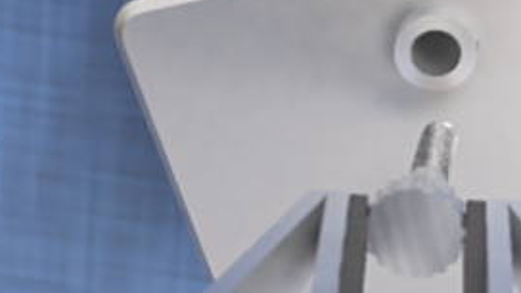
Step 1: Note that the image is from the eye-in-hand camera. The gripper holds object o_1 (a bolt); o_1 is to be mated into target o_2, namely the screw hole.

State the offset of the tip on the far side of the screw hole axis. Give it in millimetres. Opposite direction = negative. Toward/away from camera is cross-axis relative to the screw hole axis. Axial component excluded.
6.2
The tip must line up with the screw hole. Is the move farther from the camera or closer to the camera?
closer
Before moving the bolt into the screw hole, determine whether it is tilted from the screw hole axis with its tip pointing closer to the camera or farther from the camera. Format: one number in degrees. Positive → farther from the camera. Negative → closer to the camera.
5
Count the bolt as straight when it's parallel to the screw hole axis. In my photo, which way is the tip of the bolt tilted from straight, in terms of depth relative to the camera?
Away from the camera
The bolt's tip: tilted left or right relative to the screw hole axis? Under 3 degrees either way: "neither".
right
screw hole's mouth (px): [435, 53]
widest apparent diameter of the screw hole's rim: 52 px
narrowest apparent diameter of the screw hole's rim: 47 px
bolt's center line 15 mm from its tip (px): [417, 222]
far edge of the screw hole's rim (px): [434, 76]
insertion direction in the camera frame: [0.02, -0.56, 0.83]
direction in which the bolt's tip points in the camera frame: [0.11, -0.48, 0.87]
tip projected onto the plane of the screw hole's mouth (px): [439, 123]
